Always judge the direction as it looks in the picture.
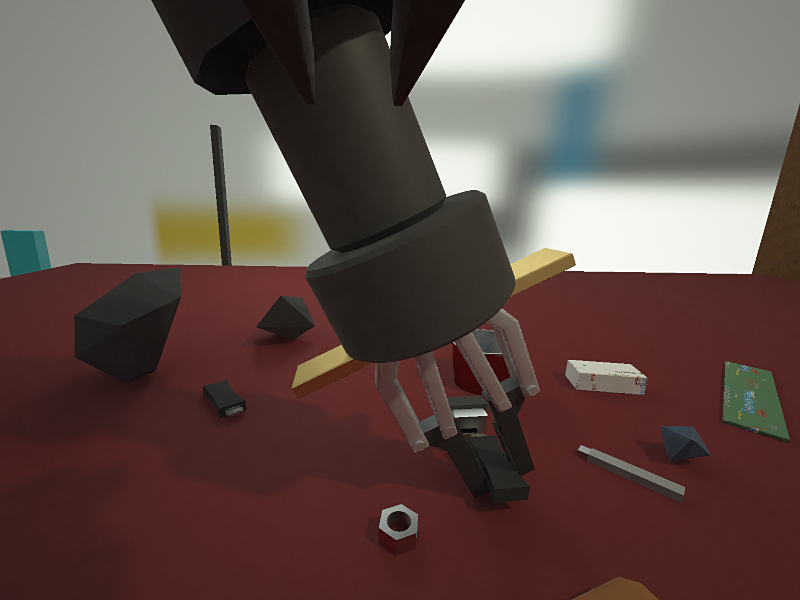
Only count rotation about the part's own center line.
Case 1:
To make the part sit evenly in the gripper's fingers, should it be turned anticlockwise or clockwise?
anticlockwise
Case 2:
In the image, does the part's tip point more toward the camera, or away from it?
away
